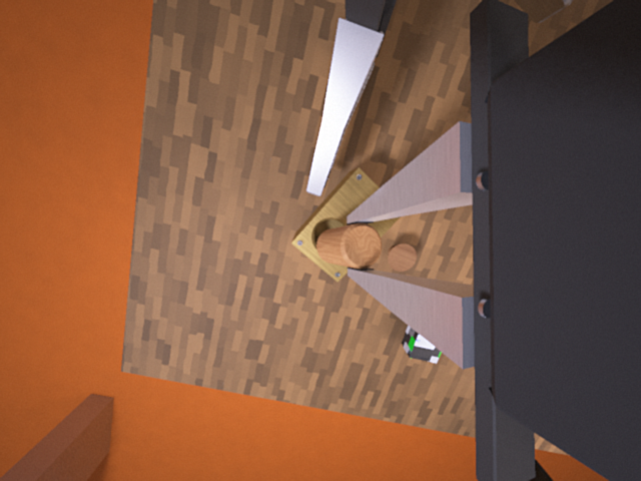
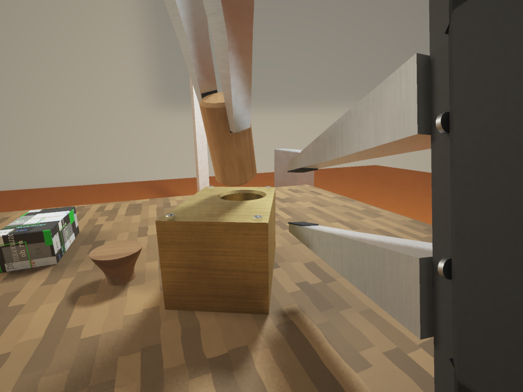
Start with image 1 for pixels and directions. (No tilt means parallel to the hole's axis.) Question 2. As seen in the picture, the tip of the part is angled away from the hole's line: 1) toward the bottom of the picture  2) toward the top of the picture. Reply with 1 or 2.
1
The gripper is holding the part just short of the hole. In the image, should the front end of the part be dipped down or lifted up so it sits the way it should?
up
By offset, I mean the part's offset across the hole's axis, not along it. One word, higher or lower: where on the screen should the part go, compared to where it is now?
higher
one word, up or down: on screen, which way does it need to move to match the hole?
up
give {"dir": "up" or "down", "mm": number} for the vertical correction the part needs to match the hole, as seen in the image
{"dir": "up", "mm": 5.5}
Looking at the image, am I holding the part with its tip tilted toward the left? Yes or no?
Yes
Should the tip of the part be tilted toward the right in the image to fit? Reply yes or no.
yes
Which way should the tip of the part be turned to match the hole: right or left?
Right
